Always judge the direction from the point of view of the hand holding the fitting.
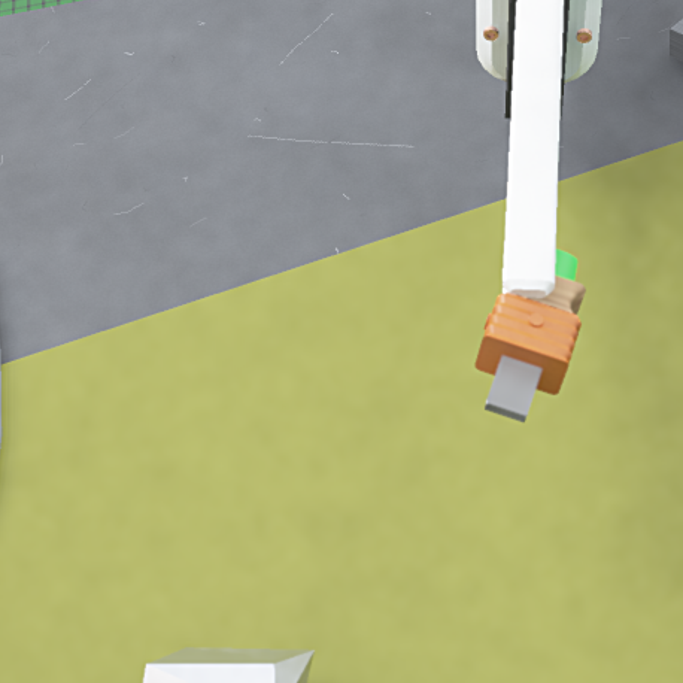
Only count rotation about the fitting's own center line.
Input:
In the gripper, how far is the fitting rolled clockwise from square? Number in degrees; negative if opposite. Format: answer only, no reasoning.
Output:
-10
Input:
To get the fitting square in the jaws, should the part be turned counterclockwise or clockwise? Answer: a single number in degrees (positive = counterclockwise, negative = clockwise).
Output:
-10
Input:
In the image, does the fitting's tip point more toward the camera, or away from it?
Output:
Toward
